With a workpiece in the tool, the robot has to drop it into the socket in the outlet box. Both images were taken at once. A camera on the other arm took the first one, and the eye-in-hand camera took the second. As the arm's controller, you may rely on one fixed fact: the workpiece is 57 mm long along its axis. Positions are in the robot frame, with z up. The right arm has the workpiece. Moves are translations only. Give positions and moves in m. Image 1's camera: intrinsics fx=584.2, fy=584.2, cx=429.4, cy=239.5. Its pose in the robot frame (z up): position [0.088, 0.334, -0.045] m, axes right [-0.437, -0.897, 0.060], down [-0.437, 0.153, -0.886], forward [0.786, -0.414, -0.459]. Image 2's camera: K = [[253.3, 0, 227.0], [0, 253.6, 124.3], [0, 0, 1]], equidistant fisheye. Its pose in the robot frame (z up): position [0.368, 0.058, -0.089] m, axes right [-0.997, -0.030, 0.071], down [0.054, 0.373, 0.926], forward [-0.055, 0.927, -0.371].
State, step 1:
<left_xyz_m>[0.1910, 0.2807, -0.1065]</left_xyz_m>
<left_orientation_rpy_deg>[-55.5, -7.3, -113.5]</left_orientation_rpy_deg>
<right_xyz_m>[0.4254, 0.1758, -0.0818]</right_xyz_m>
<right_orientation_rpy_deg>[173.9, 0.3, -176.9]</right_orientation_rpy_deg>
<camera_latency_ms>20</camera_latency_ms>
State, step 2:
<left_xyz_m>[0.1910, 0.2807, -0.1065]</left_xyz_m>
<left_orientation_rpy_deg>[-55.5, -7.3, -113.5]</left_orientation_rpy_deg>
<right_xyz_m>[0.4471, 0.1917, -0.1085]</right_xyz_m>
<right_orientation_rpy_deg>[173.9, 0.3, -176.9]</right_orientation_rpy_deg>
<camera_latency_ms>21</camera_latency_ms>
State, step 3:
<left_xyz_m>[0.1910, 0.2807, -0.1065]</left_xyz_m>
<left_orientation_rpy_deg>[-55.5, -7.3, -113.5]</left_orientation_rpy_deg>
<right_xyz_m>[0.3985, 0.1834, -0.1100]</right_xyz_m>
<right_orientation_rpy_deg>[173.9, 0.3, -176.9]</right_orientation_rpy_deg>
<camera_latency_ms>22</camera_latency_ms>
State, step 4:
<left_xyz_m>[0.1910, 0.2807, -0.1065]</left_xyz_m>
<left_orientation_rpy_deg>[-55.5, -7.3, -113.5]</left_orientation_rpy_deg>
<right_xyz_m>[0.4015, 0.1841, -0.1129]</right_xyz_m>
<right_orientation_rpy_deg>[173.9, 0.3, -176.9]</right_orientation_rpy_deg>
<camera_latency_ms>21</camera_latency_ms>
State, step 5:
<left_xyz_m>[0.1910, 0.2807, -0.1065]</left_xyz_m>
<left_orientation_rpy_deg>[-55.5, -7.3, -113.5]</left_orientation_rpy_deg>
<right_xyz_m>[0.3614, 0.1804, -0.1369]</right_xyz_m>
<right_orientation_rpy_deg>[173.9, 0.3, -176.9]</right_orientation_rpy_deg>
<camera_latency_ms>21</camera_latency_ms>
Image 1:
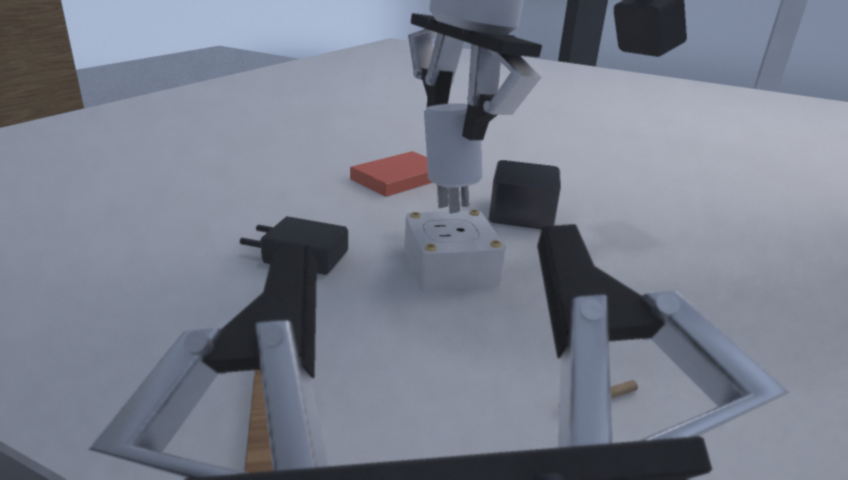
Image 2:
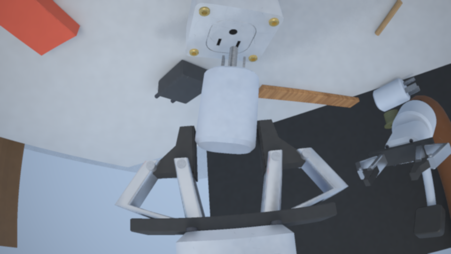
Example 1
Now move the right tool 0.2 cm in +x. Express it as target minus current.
[0.0020, 0.0000, 0.0000]
